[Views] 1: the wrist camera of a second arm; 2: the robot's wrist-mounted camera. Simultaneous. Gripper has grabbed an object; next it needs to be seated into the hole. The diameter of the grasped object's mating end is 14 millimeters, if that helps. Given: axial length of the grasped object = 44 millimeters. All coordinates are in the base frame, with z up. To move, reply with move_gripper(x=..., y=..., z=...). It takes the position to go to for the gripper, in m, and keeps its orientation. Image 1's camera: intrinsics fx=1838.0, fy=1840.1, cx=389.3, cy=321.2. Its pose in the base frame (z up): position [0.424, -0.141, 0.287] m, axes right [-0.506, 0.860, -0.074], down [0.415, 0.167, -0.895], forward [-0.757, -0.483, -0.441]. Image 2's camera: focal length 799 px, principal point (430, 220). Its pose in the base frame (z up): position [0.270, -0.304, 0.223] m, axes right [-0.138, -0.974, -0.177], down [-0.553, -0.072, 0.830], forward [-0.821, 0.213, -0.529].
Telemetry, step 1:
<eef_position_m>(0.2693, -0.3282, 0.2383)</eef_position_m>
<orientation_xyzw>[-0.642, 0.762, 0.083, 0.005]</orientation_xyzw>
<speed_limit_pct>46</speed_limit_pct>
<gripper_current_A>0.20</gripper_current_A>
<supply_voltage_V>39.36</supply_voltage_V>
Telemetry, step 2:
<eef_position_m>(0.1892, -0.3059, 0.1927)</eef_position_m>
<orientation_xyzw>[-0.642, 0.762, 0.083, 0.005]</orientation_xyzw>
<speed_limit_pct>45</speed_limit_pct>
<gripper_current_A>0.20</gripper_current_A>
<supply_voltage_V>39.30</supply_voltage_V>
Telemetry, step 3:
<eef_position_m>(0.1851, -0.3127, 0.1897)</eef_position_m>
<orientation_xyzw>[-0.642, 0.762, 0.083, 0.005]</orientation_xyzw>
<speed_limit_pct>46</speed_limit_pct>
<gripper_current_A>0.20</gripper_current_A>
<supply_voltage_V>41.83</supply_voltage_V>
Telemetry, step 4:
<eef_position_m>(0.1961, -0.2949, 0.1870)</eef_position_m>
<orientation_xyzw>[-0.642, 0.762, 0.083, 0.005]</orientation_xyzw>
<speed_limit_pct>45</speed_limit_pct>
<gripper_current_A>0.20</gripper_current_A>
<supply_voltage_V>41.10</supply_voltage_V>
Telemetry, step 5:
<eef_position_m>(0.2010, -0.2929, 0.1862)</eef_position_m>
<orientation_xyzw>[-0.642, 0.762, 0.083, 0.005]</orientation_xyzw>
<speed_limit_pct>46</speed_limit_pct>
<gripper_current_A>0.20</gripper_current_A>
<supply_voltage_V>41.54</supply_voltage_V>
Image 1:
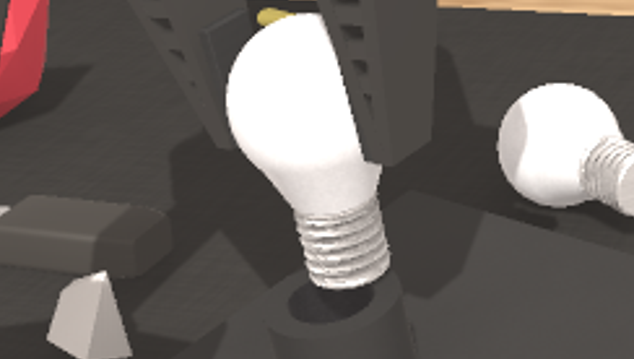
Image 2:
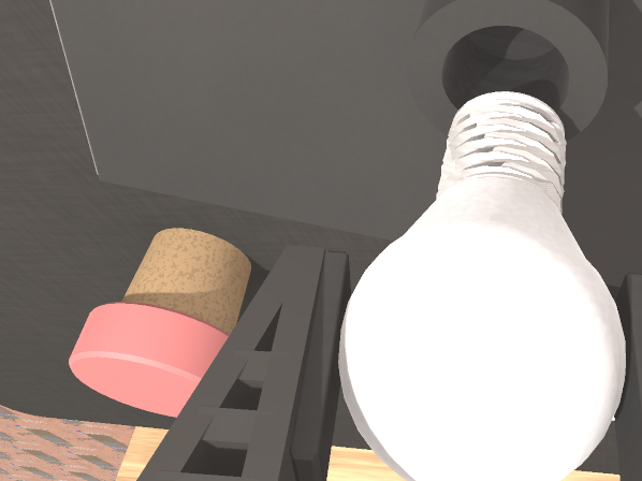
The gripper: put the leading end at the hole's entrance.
move_gripper(x=0.2076, y=-0.2927, z=0.1839)
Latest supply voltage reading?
41.54 V
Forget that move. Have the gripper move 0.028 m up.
move_gripper(x=0.2010, y=-0.2929, z=0.2142)
